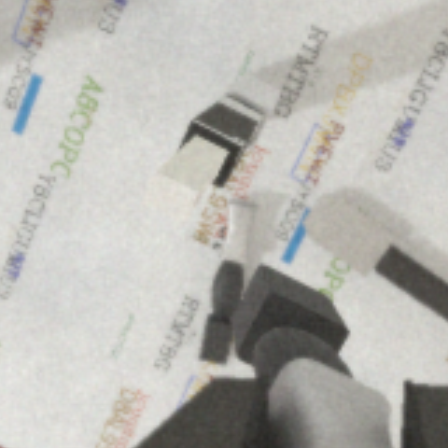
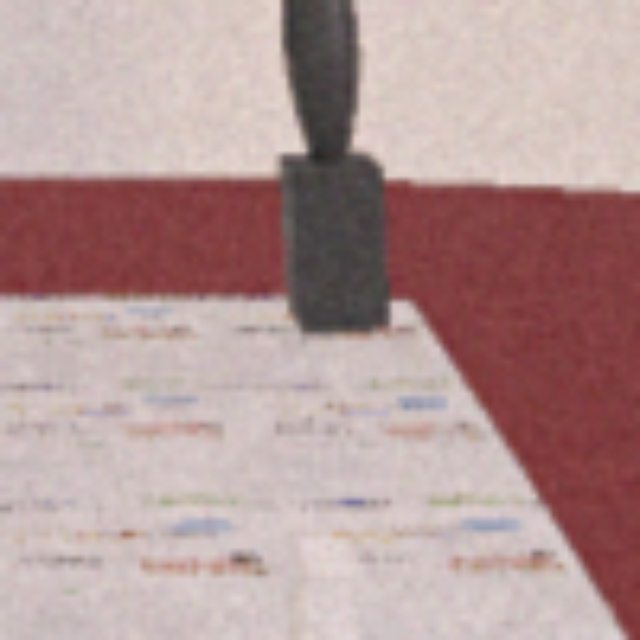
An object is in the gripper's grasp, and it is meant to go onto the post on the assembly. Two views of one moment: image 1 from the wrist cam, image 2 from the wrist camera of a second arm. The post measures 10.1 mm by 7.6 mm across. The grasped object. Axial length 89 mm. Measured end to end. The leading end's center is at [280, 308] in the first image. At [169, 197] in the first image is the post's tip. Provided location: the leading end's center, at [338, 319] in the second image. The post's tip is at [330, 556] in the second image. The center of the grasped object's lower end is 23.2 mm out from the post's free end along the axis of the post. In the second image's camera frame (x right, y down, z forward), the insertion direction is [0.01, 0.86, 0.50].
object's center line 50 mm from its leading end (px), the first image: [312, 397]
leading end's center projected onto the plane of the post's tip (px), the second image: [325, 460]
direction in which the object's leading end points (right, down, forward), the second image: [0.12, 0.90, 0.42]
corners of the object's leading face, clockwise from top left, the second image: [286, 308], [371, 301], [392, 330], [301, 337]
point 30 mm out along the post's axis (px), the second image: [350, 353]
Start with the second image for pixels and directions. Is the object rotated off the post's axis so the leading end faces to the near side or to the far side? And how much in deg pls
near side, 4°
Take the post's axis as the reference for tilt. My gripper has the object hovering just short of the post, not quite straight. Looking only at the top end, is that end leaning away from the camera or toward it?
Away from the camera.
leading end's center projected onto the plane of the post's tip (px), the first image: [284, 277]
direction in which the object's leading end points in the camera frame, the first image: [-0.09, -0.28, 0.96]
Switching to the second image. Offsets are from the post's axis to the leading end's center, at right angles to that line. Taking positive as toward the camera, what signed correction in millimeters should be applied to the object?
+30.2 mm
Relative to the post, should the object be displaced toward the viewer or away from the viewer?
Toward the viewer
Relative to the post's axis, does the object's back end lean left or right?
left
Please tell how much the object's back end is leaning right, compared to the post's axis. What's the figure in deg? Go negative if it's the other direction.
-7
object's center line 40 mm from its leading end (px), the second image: [321, 49]
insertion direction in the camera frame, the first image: [0.04, -0.33, 0.94]
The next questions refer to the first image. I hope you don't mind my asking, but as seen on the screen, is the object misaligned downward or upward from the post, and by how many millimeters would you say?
Downward, 17.4 mm
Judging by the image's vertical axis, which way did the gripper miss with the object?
Down
